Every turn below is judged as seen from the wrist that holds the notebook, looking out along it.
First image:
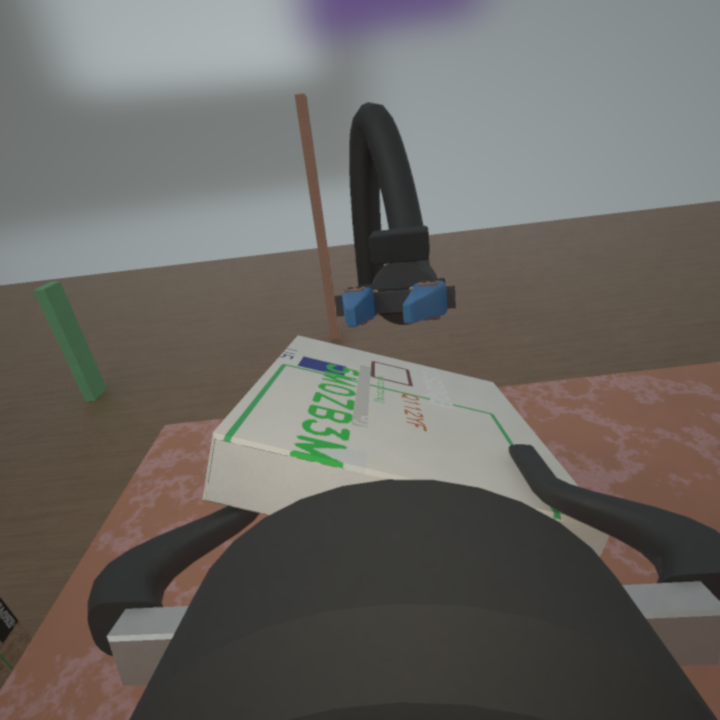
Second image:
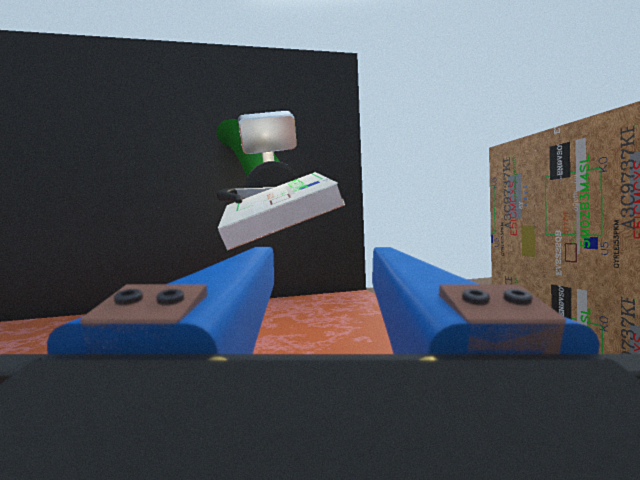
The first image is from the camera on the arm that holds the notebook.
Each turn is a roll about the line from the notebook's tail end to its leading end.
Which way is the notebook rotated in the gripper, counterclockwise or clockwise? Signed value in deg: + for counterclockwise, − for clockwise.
-19

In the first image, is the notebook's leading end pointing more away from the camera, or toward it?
Away
